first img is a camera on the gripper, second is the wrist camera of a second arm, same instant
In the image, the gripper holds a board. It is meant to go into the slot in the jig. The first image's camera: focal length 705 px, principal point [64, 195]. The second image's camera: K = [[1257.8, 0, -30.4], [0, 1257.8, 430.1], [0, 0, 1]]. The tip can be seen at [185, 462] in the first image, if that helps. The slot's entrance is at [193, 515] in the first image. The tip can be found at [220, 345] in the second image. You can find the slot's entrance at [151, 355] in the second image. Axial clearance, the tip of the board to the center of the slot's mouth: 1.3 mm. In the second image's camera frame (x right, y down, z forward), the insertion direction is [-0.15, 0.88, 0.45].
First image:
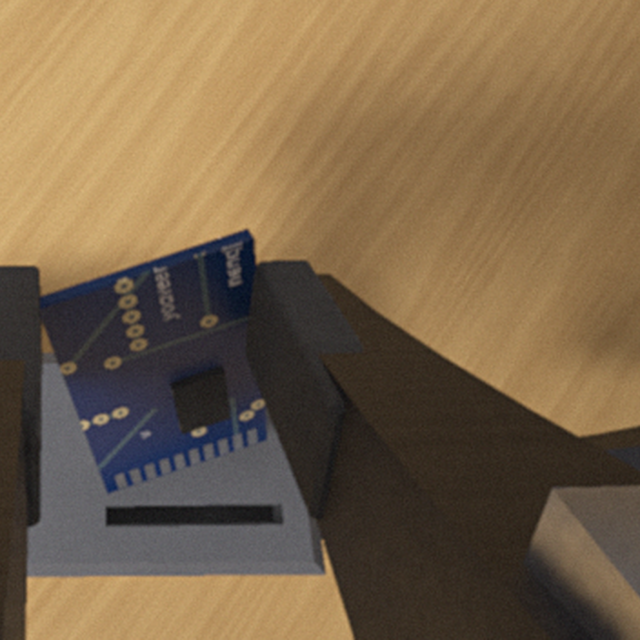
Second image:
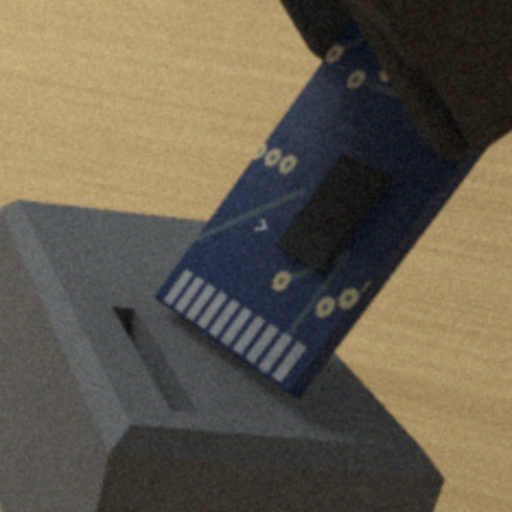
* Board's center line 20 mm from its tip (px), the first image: [167, 376]
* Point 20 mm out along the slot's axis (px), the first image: [214, 528]
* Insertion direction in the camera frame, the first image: [0.06, 0.35, 0.93]
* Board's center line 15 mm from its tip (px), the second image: [320, 208]
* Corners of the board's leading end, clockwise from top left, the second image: [153, 297], [163, 304], [298, 400], [287, 392]
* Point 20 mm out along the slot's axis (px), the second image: [201, 138]
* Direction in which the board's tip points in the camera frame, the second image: [-0.57, 0.81, 0.17]
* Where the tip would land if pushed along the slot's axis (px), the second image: [217, 358]
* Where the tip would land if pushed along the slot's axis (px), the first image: [184, 462]
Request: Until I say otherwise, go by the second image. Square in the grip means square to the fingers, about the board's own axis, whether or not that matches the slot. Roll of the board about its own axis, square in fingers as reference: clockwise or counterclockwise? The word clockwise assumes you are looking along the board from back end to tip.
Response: Counterclockwise
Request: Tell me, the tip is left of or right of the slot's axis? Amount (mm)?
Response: 5.9 mm right
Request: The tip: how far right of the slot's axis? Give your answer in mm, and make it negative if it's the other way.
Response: 5.9
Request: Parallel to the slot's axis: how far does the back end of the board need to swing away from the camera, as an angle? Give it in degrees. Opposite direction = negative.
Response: -19.5
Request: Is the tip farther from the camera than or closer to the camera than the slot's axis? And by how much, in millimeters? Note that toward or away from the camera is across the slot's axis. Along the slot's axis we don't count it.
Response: 2.9 mm farther
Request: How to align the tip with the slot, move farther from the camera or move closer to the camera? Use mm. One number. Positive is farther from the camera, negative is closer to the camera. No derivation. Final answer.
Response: -2.9
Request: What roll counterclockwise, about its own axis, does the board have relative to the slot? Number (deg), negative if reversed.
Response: 16.3
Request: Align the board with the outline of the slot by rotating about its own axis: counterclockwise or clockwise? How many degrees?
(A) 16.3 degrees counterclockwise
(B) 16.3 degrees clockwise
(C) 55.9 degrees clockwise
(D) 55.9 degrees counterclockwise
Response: B
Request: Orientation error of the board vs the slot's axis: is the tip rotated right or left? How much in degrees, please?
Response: 22.2 degrees left
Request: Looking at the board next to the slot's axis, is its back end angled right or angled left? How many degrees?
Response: 22.2 degrees right
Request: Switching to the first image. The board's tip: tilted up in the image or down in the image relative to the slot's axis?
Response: Down
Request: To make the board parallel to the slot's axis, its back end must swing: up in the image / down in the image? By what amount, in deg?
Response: 27.4 degrees down
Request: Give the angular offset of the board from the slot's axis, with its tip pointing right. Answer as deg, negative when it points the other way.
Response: 9.4
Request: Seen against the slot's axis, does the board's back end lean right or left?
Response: Left
